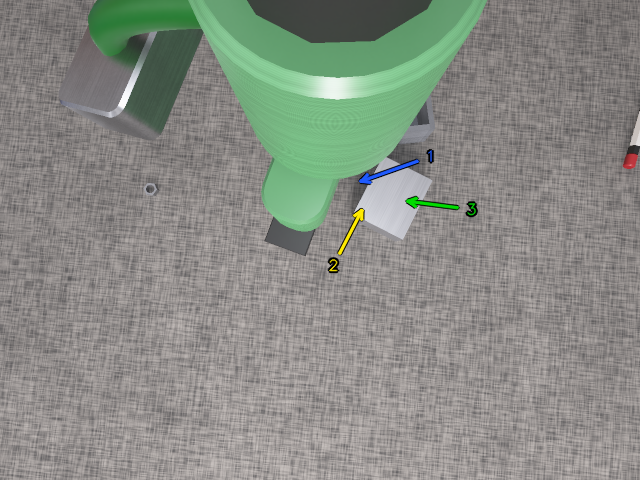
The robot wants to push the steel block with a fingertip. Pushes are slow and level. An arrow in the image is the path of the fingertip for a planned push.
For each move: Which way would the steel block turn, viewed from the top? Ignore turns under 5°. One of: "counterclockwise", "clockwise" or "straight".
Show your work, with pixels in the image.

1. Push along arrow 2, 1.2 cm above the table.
Center of mass: [389, 200]
Path: [339, 253] to [361, 210]
Looking along the push, its line passes 1.6 cm left of the center of mass.
Pushing on the left turns it clockwise.
Answer: clockwise
